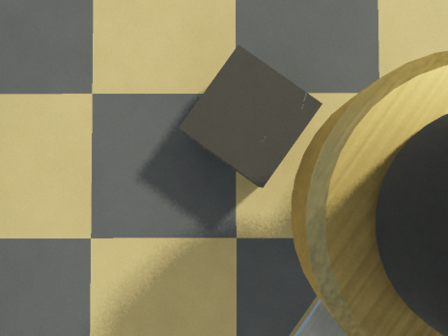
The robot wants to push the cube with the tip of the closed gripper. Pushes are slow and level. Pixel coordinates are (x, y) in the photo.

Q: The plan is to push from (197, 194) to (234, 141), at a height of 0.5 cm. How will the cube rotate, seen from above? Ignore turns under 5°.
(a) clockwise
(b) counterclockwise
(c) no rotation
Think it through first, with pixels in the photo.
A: In the photo, it goes mostly up.
The center of mass is at (249, 121).
The push's line passes through the center of mass.
Pushing up, through the center of mass, slides it with almost no turn.
Answer: c
